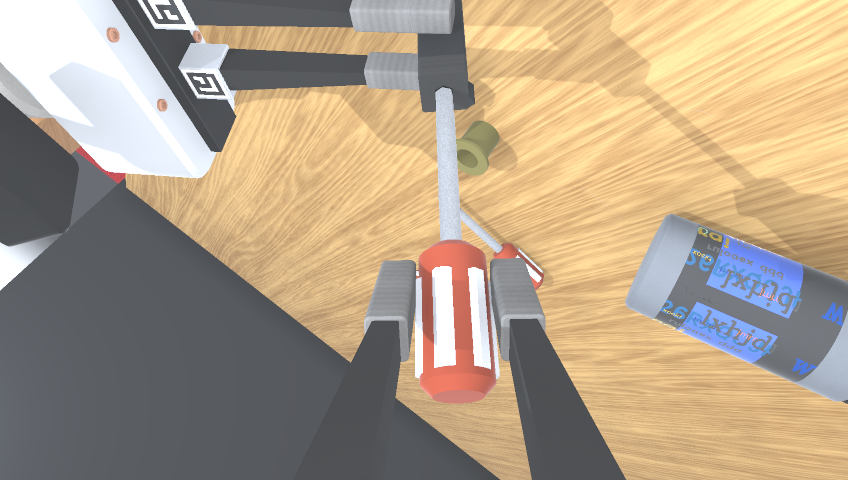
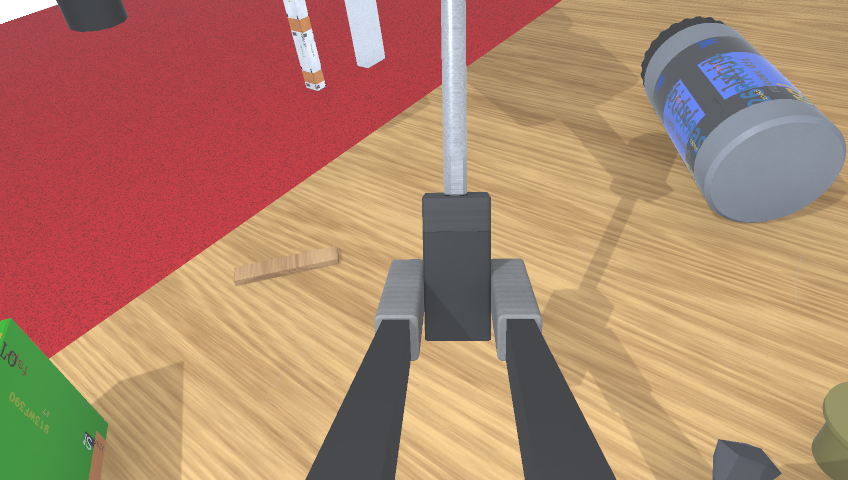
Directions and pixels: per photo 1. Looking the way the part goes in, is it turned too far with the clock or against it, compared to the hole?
Against it
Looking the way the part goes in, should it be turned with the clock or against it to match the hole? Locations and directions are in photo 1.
With it
